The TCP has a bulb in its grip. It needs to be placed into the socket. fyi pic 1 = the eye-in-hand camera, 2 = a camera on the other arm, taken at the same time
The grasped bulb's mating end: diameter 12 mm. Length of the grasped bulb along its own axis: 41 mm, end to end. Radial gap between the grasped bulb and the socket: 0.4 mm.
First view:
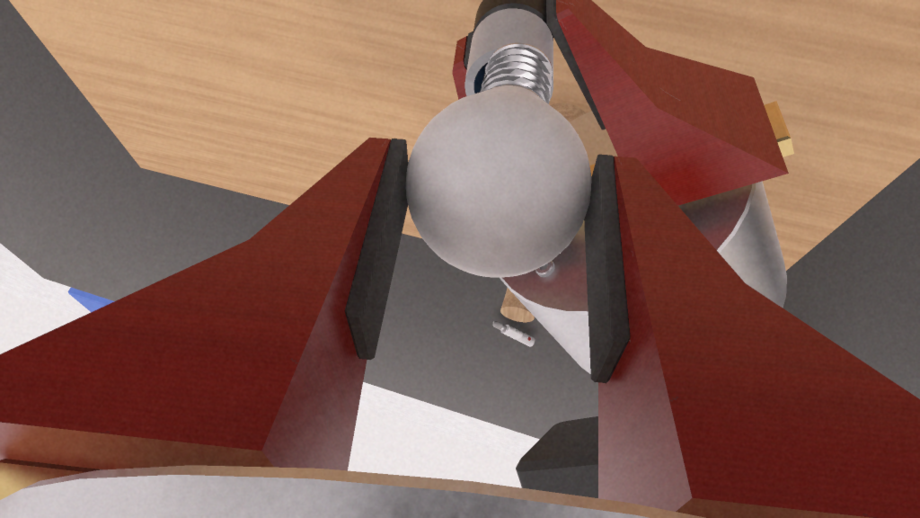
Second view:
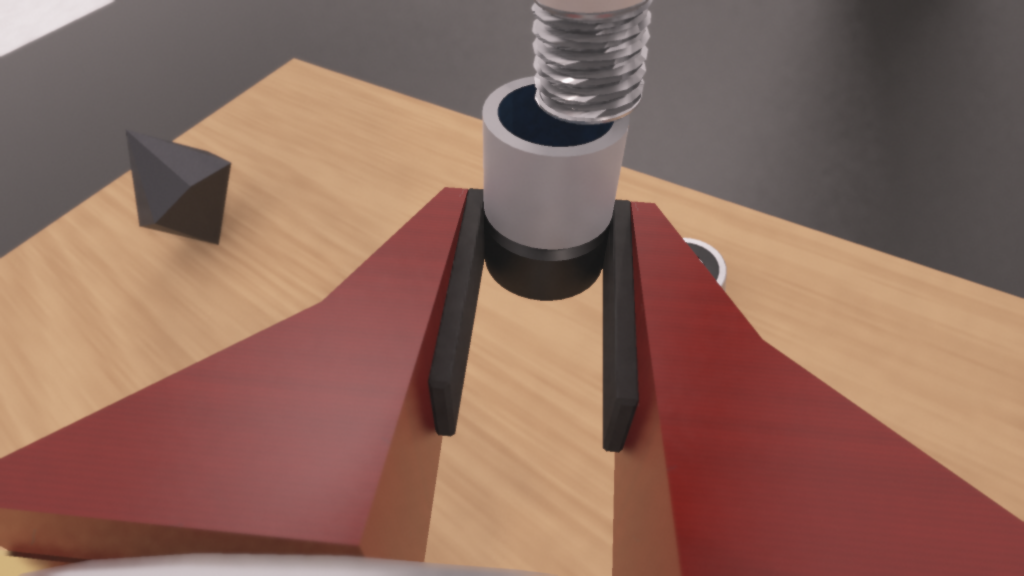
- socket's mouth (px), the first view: [508, 87]
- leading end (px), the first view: [519, 71]
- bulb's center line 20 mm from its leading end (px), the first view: [504, 150]
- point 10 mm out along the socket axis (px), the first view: [505, 122]
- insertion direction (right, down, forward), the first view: [0.10, -0.79, 0.61]
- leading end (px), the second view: [588, 97]
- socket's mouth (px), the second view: [555, 112]
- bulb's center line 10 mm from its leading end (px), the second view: [591, 6]
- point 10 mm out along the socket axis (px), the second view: [563, 22]
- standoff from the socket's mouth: 0.6 mm
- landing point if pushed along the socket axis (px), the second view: [588, 102]
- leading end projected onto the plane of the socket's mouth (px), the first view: [519, 69]
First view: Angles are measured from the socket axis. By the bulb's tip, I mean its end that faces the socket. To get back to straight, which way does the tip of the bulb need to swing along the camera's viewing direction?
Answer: Away from the camera
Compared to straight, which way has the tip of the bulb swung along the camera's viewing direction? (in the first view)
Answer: Toward the camera
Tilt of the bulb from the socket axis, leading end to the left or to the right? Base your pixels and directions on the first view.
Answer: right
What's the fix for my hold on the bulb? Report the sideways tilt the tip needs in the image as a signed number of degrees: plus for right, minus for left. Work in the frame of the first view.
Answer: -4°
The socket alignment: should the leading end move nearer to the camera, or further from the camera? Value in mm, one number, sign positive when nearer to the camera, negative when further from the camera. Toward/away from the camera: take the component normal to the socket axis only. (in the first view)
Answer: -3.9
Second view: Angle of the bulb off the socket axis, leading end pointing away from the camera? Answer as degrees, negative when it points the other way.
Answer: 0
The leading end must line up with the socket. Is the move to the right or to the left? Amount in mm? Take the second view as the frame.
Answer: left, 3.4 mm
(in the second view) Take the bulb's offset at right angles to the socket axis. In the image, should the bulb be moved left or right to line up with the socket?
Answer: Left
